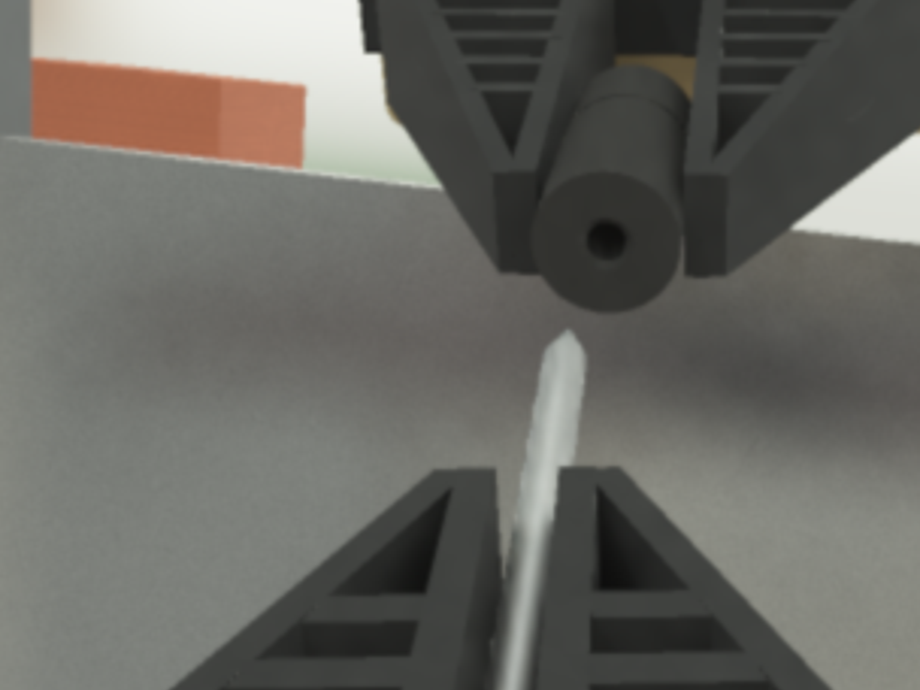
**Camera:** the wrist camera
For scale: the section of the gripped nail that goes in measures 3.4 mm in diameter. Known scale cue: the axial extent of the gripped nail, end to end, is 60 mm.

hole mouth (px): (605, 244)
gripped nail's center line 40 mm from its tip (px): (526, 611)
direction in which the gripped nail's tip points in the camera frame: [0.03, -0.53, 0.85]
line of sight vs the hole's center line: 22.9°
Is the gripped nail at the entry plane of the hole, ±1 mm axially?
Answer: no
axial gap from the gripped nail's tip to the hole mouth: 16.0 mm
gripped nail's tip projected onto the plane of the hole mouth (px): (588, 256)
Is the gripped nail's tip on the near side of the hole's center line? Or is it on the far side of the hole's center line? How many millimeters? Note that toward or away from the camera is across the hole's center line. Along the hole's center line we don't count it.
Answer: far side, 1.6 mm
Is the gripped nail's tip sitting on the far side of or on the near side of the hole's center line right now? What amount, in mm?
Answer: far side, 1.6 mm
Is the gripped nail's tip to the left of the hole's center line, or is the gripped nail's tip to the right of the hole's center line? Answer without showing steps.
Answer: left
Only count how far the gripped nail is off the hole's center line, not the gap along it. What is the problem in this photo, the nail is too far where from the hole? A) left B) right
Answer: A
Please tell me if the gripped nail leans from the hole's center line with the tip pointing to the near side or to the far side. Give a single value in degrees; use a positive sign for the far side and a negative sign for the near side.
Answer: 0.8
